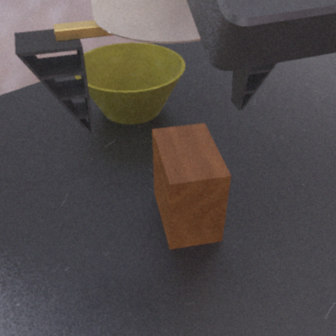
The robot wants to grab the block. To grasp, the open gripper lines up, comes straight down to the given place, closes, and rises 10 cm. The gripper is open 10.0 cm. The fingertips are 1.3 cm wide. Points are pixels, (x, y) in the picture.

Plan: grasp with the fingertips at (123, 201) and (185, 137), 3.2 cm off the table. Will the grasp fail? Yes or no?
Yes
